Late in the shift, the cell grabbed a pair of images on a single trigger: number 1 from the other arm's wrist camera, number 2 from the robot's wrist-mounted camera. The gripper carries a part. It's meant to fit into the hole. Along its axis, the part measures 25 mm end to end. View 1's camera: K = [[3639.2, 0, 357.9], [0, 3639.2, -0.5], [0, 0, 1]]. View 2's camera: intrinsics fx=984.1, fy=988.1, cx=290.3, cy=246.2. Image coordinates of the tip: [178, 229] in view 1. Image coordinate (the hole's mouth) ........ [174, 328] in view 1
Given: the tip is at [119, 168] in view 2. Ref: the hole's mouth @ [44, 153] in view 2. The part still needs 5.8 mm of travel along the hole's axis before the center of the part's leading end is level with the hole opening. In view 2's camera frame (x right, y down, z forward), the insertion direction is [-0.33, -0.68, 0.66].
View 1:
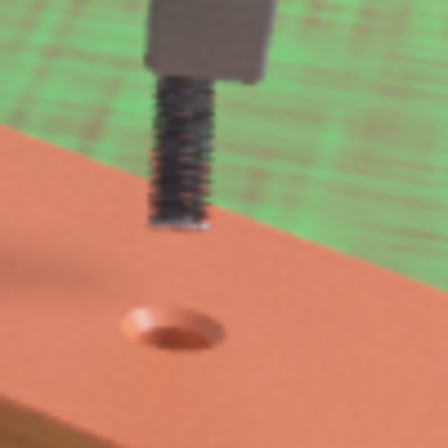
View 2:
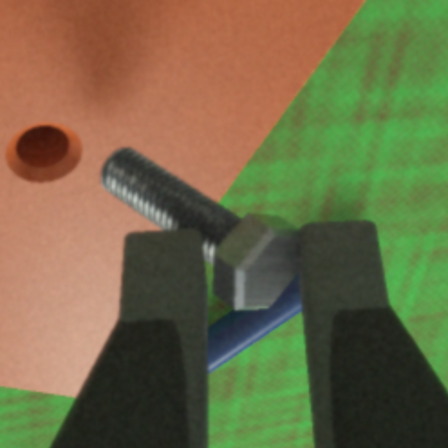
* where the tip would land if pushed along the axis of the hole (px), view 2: [108, 138]
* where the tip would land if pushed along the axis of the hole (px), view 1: [170, 291]
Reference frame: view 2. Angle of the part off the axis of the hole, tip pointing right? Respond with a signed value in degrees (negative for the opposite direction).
-27
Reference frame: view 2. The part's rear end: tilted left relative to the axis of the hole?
no
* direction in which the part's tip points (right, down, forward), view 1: [-0.04, 0.99, -0.14]
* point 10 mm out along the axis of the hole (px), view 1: [187, 220]
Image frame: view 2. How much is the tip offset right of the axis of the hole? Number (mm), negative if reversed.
7.7
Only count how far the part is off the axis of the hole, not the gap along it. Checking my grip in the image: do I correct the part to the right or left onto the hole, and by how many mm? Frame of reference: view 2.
Left, 7.7 mm
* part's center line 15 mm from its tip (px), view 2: [207, 228]
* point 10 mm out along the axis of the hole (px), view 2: [59, 208]
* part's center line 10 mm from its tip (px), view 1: [183, 114]
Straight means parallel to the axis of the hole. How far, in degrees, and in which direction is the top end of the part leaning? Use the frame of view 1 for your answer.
4° to the left
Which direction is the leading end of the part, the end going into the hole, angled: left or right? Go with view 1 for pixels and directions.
right
